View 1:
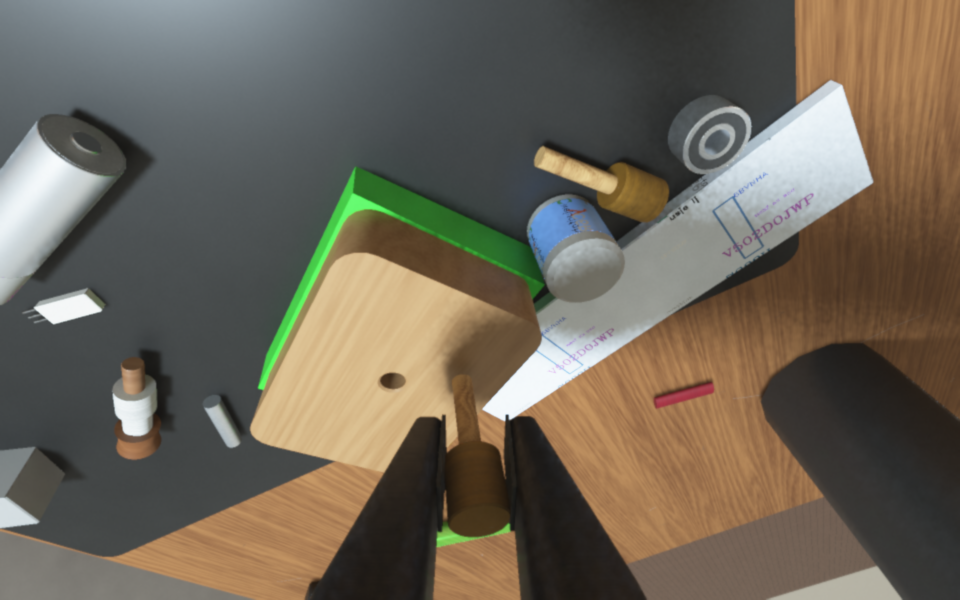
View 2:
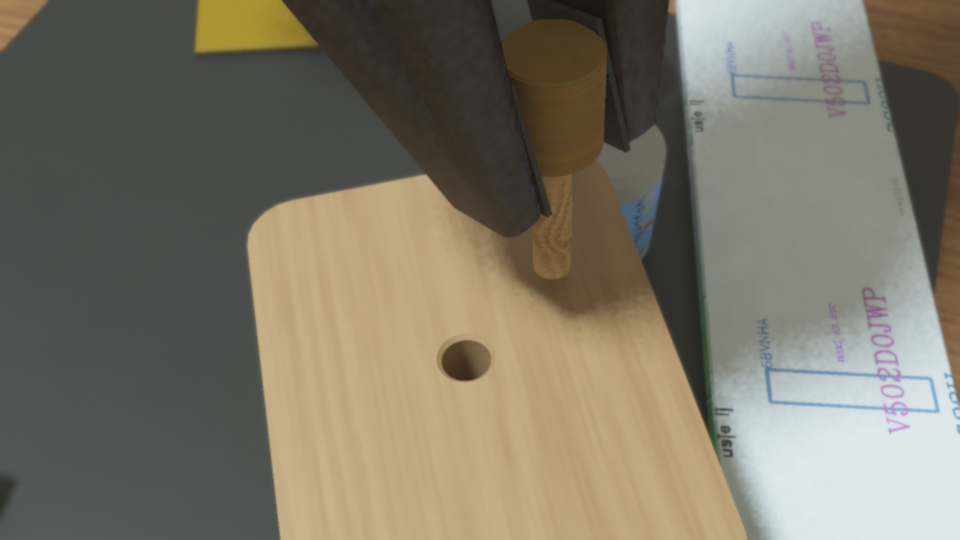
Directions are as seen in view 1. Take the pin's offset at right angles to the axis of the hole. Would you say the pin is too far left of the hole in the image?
No
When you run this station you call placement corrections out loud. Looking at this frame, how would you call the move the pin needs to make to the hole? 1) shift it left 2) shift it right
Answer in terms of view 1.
1
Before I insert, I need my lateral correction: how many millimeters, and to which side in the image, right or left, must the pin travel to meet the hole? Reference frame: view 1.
24 mm, left
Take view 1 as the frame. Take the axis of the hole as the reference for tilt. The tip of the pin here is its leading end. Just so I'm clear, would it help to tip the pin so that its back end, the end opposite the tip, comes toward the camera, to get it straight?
No
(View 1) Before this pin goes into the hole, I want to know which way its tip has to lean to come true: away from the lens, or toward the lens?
Toward the lens
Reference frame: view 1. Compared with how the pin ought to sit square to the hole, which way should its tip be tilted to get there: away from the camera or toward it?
Toward it
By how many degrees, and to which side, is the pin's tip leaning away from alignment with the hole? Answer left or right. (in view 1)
2 degrees, left
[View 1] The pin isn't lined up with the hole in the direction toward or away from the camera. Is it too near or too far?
Too near
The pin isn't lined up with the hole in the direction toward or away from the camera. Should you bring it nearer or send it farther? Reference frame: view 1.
Farther
